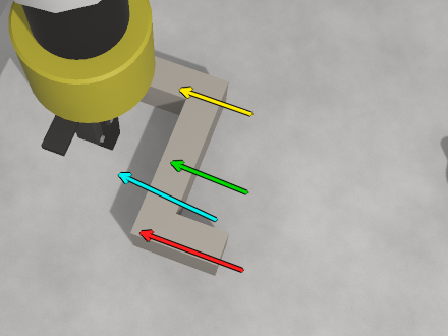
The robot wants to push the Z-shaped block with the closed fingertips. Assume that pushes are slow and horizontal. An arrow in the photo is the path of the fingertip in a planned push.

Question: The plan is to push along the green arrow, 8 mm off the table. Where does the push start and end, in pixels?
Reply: From (246, 192) to (173, 163)

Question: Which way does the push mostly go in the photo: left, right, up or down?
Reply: left

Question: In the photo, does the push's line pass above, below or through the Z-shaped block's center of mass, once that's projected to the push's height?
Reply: Through it

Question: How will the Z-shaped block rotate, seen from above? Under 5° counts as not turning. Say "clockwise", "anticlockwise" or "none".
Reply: none
